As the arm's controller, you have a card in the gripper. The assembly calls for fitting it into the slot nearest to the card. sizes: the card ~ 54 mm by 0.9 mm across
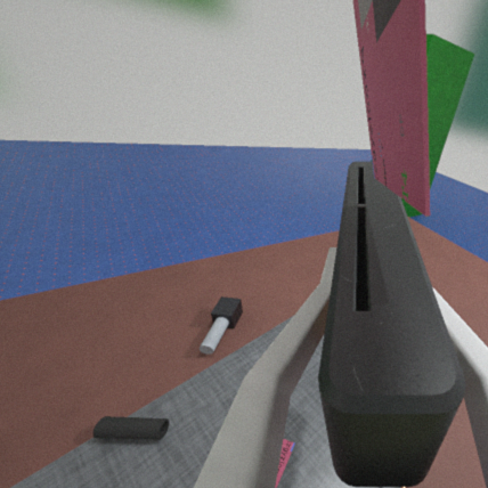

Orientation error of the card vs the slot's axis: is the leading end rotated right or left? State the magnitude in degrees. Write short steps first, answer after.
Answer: Leading end at (393,191)
30 mm back along its center line: (380,55)
If it were straight, that would be at (403,49)
The difference has a component of 22.3 px left
At about 4.6 px/mm, that's 22.3 / 4.6 = 4.8 mm
Its rear end leans asin(4.8 / 30) = 9° that way, so its leading end points right
Final answer: 9 deg right
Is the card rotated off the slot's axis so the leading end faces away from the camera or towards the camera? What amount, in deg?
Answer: 7 deg towards
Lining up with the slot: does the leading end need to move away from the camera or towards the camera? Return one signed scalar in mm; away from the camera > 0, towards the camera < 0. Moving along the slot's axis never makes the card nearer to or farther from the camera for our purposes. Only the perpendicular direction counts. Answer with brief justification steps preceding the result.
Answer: Leading end at (393,191), slot at (361,242)
Gap along the axis ≈ 13.7 mm
Pushed straight in, it lands at (389,234)
Its miss has a component of 9.3 px away from the camera
Scale that way ≈ 1.59 px/mm
Offset = 9.3 / 1.59 = 5.8 mm
Final answer: -5.8
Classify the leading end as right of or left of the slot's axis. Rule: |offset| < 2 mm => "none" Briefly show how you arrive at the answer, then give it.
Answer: Leading end at (393,191), slot at (361,242)
Gap along the axis ≈ 13.7 mm
Pushed straight in, it lands at (389,234)
Its miss has a component of 27.7 px right
Scale that way ≈ 3.28 px/mm
Offset = 27.7 / 3.28 = 8.4 mm
Final answer: right
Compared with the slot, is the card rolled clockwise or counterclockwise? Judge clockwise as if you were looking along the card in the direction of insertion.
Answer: counterclockwise
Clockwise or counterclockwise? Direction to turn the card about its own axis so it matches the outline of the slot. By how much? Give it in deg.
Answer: 8 deg clockwise
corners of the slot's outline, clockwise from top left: (357,206), (364,206), (368,309), (355,309)
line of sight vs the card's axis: 78 deg
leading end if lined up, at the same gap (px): (361,197)
